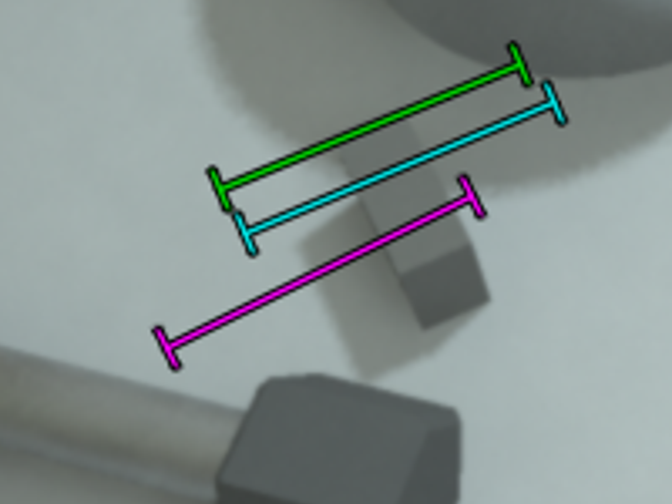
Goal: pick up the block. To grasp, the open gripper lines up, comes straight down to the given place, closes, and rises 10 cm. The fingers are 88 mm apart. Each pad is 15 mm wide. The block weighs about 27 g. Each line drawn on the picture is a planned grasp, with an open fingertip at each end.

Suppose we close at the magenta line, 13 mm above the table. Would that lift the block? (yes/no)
yes
